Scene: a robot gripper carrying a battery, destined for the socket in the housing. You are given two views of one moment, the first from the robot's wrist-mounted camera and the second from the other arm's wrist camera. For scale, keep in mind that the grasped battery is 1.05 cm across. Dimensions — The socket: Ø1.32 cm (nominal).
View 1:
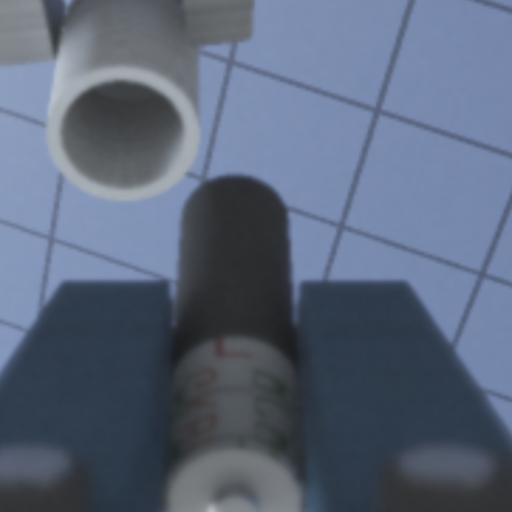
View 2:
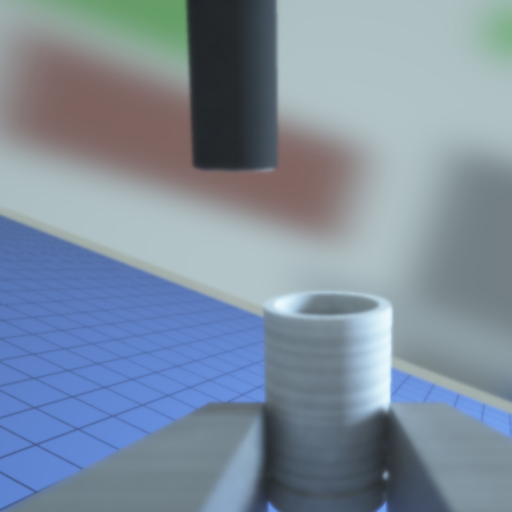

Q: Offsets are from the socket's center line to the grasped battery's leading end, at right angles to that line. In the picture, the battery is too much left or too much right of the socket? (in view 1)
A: Too much right
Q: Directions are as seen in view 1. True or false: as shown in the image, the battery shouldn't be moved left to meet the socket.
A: False
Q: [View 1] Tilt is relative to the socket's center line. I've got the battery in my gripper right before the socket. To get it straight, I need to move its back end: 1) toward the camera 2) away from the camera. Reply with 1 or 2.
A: 2
